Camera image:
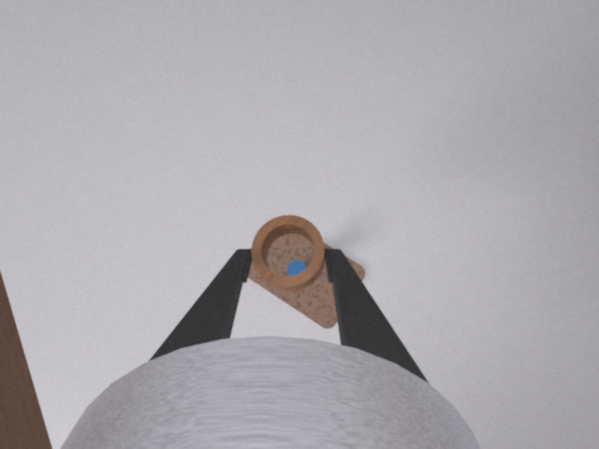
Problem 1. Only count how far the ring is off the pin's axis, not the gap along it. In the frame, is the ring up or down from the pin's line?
It's up from the line in the frame.

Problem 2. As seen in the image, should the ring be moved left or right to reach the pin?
Left

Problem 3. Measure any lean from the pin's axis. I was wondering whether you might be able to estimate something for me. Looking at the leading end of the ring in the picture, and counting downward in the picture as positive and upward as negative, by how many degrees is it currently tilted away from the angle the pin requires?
+8°
